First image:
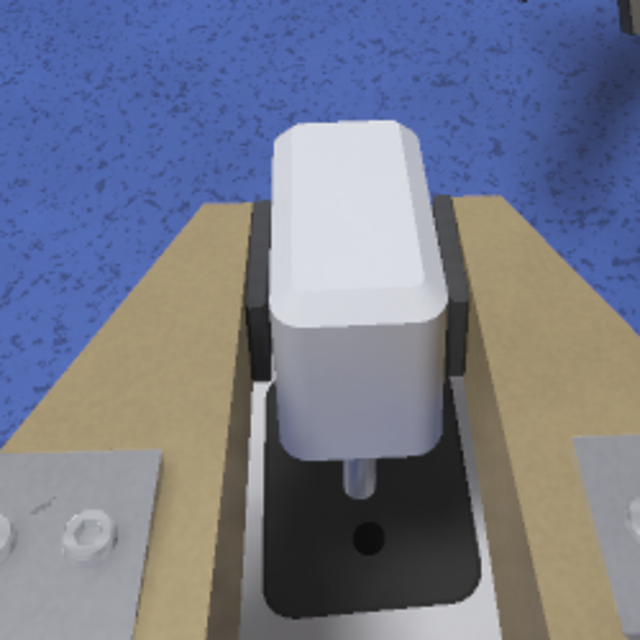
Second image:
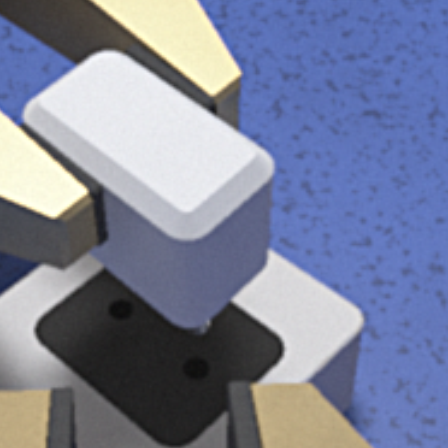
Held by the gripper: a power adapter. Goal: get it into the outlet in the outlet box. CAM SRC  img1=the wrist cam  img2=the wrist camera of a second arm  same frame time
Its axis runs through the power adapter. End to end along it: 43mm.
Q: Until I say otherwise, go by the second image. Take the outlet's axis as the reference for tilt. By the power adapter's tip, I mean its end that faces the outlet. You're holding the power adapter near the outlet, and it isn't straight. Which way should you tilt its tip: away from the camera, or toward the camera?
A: toward
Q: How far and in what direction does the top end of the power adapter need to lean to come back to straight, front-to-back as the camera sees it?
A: 6° away from the camera
